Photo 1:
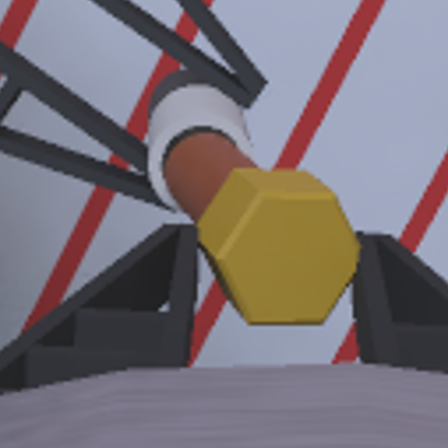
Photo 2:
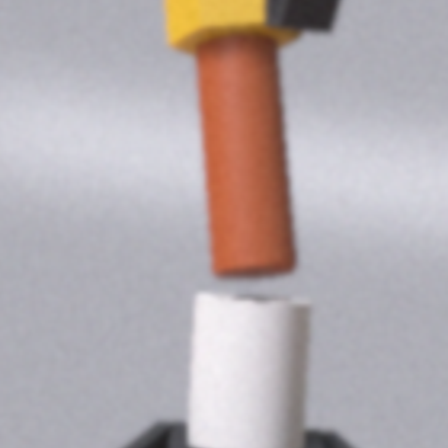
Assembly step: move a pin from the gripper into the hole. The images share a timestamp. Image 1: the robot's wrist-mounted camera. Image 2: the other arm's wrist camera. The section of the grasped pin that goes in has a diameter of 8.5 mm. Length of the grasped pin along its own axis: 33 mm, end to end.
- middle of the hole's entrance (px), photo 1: (201, 165)
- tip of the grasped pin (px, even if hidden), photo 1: (202, 171)
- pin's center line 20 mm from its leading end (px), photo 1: (253, 221)
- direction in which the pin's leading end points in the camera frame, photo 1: [-0.25, -0.11, 0.96]
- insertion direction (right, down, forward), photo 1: [-0.05, -0.13, 0.99]
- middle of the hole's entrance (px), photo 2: (254, 299)
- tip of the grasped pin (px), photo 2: (255, 275)
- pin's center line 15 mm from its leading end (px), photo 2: (243, 126)
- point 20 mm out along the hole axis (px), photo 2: (265, 95)
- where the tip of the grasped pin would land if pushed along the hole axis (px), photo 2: (254, 299)
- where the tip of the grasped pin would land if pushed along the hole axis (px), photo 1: (202, 165)
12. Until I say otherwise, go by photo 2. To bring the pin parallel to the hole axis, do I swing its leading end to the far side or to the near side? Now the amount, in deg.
9° to the far side
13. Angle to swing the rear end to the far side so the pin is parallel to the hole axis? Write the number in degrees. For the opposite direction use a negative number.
-9
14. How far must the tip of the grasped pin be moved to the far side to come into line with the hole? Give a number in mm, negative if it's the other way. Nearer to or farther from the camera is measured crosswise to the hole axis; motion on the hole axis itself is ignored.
0.0
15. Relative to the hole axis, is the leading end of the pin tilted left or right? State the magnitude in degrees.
8° right
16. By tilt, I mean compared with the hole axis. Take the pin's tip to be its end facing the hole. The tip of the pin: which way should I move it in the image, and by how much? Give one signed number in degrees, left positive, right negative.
8°
